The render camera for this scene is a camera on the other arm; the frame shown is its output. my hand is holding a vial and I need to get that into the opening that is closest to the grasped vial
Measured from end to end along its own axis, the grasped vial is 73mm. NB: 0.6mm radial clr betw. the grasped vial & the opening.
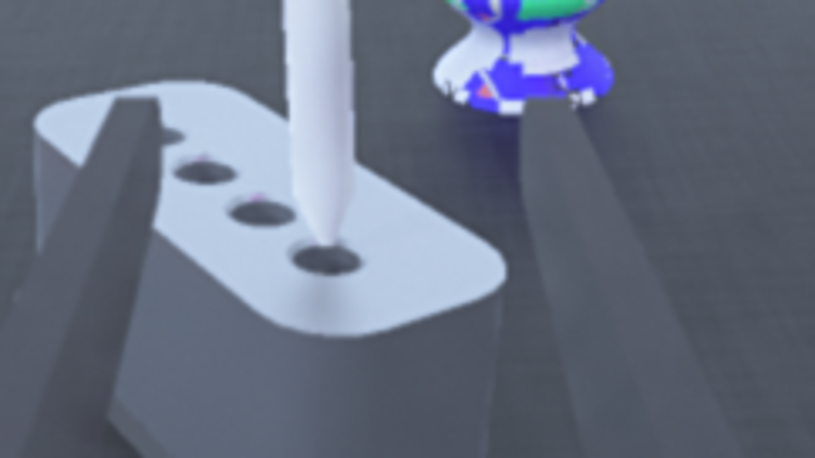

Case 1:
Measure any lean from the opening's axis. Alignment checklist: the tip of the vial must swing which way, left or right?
left
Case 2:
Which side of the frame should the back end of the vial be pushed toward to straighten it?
Right
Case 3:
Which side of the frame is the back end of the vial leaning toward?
Left
